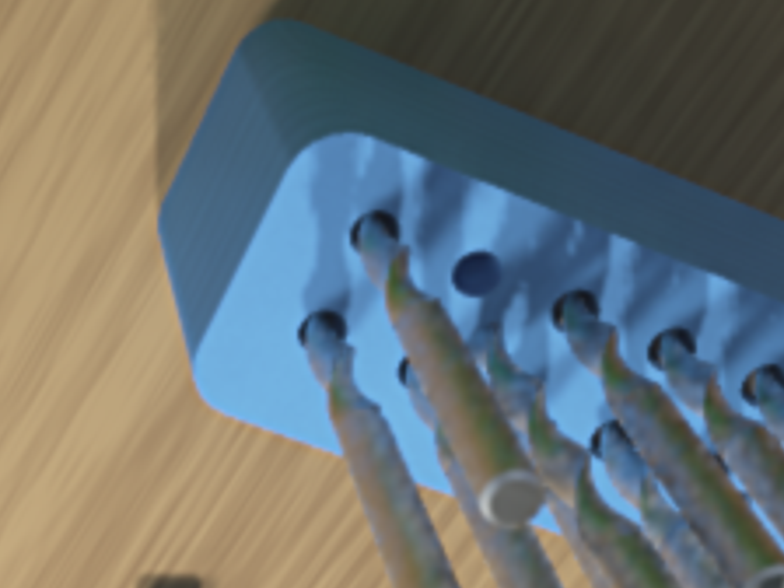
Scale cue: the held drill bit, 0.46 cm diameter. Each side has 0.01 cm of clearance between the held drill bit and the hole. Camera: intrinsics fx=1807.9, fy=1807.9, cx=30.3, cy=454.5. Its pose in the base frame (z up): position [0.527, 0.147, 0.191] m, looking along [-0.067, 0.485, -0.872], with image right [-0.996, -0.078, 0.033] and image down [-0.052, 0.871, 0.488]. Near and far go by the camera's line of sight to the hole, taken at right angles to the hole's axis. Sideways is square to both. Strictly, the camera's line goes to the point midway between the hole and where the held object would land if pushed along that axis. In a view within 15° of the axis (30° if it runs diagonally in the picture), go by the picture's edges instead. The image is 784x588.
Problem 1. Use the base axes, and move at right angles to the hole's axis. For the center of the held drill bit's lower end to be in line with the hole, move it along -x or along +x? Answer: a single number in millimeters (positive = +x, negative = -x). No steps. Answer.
2.0

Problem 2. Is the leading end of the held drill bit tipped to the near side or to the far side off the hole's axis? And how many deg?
5 degrees to the near side

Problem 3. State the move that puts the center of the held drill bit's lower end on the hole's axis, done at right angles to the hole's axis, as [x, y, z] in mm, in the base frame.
[2.0, -6.4, 0.0]

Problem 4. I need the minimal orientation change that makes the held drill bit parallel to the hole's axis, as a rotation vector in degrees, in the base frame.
[3, 4, 0]

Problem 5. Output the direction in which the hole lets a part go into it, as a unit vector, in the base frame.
[0.00, 0.00, -1.00]

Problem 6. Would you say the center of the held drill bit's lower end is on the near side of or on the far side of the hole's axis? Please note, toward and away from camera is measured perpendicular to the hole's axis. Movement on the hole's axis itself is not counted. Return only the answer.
Far side

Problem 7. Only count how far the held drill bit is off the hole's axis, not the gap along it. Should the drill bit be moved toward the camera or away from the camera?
toward the camera

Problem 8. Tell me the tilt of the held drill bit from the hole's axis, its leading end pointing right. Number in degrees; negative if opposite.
-1

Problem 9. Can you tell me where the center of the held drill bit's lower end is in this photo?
(485, 337)

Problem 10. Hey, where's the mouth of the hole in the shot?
(477, 274)

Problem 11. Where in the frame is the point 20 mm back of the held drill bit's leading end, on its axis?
(556, 450)

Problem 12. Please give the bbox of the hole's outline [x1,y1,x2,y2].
[451, 250, 502, 297]

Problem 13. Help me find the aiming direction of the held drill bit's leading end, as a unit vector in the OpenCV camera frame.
[-0.10, -0.54, 0.84]

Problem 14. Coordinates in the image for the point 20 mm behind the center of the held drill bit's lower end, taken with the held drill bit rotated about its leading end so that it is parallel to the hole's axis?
(544, 439)

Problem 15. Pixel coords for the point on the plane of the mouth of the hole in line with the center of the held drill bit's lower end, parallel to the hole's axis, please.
(484, 336)
